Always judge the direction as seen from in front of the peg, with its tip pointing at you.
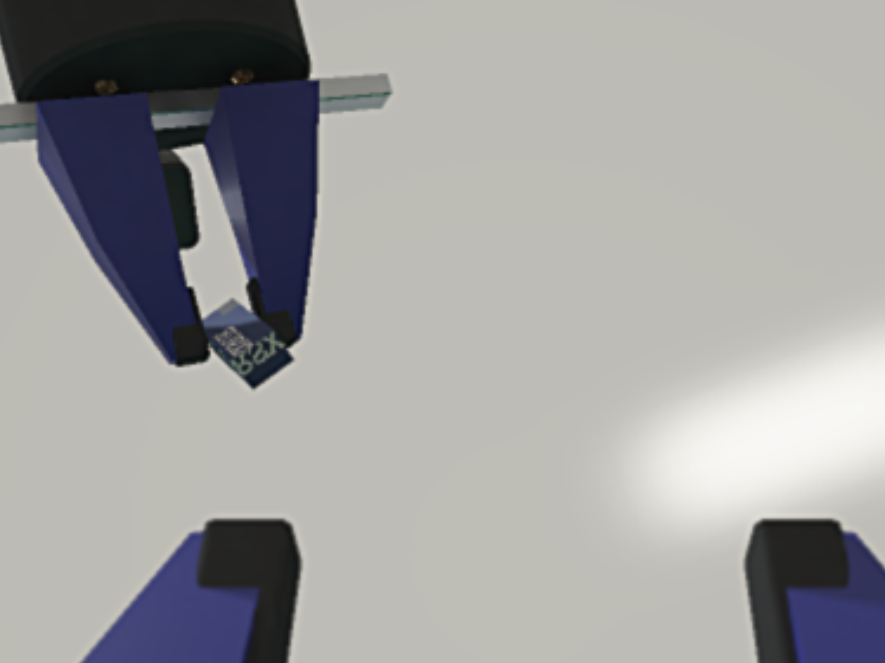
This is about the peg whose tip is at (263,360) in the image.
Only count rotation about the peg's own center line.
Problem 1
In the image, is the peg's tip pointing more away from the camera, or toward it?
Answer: toward
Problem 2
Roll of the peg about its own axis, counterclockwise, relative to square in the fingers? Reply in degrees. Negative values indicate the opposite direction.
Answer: 26
